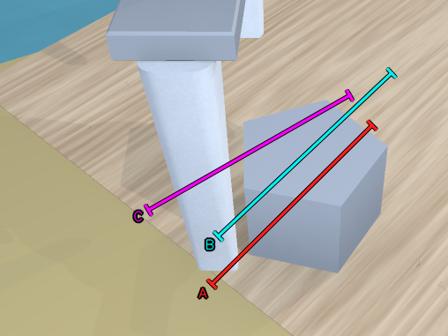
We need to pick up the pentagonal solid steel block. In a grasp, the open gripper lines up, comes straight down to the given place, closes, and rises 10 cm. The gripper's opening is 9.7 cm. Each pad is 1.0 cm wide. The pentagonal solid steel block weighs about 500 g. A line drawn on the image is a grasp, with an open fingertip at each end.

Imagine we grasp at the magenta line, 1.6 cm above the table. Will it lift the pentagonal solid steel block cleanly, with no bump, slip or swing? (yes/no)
no
